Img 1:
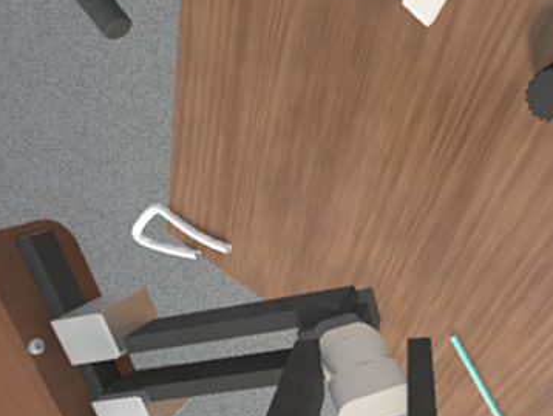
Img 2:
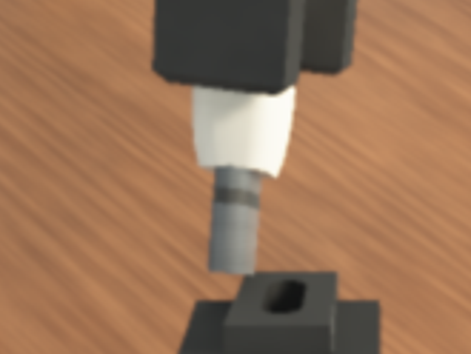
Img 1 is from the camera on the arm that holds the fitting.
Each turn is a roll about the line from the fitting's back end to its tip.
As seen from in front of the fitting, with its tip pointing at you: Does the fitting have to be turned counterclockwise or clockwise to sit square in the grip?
counterclockwise
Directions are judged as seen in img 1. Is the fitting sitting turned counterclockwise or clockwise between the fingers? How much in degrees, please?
10° counterclockwise
